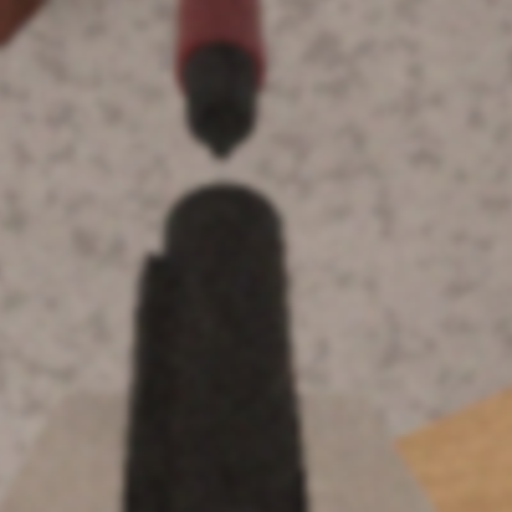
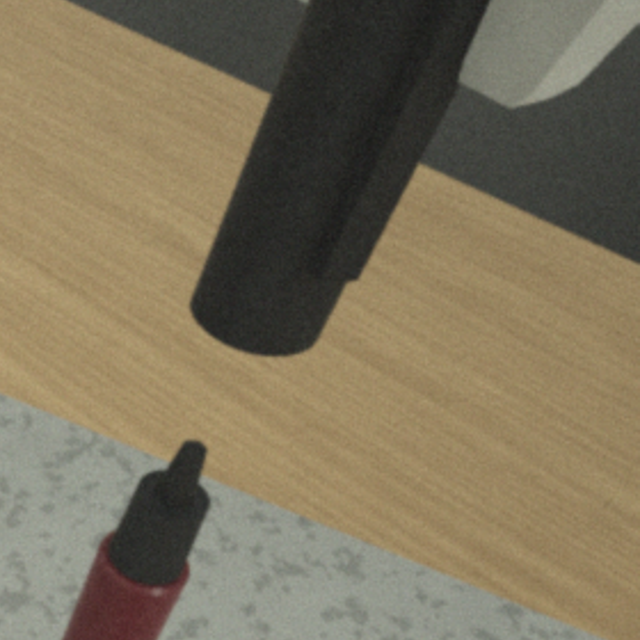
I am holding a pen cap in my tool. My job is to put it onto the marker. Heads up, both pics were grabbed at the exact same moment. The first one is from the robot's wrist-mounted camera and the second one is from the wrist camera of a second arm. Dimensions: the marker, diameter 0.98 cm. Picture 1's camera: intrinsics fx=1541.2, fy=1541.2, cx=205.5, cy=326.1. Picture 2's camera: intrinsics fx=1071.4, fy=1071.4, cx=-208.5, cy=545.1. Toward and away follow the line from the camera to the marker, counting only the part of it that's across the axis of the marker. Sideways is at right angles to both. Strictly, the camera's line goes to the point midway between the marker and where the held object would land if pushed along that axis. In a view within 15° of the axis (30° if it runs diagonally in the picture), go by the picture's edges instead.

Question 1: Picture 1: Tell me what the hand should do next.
It's lined up and straight, so push it straight on.
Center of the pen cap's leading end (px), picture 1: (223, 232)
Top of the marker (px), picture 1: (221, 150)
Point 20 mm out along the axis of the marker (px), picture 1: (223, 242)
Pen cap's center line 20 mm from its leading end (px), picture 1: (225, 342)
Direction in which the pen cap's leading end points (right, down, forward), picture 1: [0.00, -0.59, 0.81]
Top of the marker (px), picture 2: (194, 447)
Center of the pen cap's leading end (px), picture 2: (252, 319)
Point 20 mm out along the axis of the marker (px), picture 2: (259, 305)
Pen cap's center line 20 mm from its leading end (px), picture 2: (334, 138)
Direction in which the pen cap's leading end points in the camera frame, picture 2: [-0.06, 0.68, 0.73]
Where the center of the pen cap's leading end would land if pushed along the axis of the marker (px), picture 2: (194, 447)
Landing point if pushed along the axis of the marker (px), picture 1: (221, 150)
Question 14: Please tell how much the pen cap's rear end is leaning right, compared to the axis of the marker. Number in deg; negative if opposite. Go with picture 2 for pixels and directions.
0.0
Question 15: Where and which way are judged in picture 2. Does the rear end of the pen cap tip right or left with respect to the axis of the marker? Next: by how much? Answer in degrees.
0.0°
